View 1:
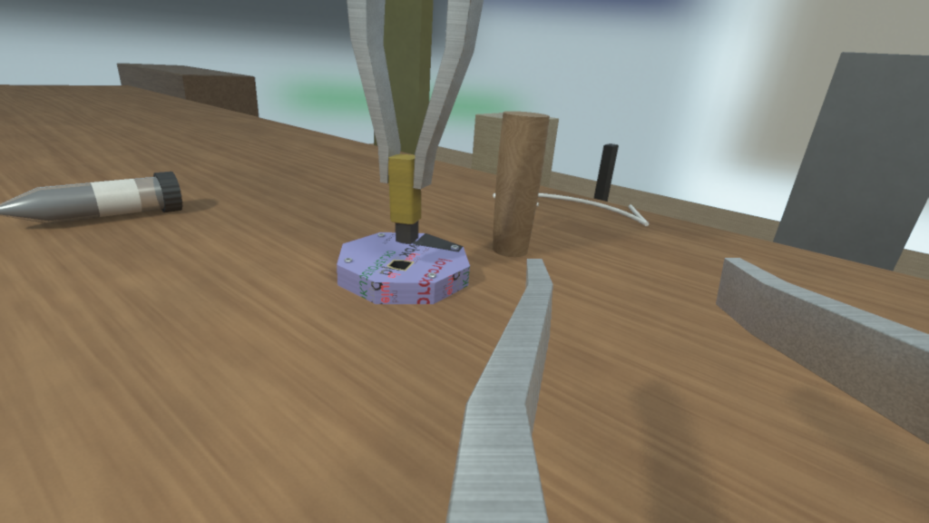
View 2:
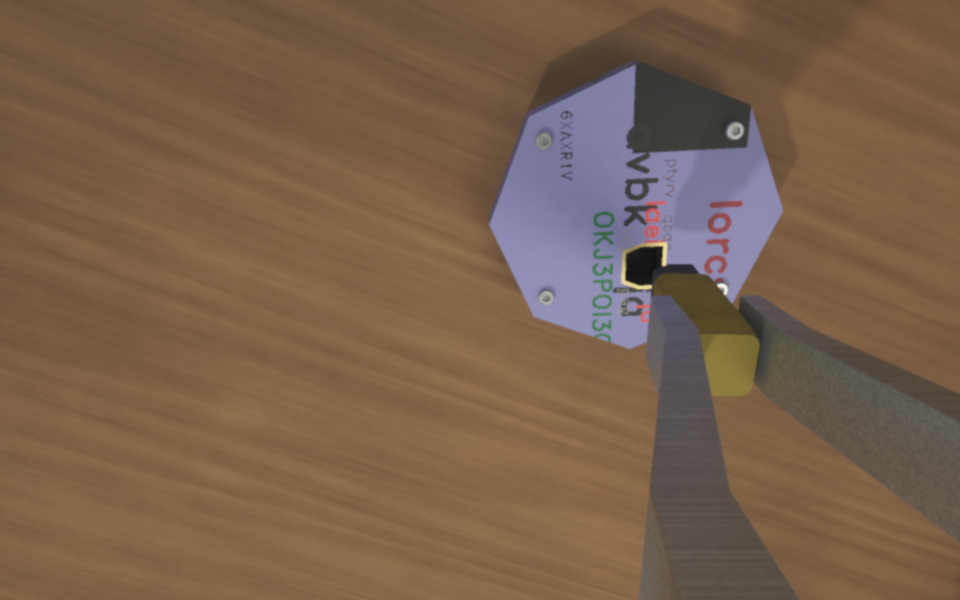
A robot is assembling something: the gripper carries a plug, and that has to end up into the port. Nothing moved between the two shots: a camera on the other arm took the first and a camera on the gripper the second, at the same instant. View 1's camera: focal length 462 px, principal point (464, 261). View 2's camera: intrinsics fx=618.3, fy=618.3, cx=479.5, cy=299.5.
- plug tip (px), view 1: (406, 240)
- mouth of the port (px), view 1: (400, 264)
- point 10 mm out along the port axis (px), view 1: (400, 249)
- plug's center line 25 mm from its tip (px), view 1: (405, 200)
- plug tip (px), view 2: (670, 283)
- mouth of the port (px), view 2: (643, 266)
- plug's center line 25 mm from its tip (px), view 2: (691, 318)
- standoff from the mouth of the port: 17 mm
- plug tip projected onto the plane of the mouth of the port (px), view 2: (656, 265)
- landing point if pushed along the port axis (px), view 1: (406, 265)

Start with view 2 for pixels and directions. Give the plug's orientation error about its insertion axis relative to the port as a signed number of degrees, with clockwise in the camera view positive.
2.6°

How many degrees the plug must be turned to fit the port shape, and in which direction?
2.6° counterclockwise

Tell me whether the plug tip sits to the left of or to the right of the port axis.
right

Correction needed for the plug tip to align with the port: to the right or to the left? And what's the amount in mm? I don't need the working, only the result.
4 mm left

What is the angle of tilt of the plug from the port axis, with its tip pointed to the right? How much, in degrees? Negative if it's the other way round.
2.9

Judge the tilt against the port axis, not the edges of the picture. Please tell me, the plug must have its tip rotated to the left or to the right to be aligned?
To the left.

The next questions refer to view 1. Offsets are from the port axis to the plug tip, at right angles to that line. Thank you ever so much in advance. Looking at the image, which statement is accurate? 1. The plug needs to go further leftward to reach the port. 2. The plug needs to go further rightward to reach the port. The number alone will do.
1

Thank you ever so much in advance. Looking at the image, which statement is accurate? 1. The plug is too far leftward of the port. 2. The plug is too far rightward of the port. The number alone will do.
2
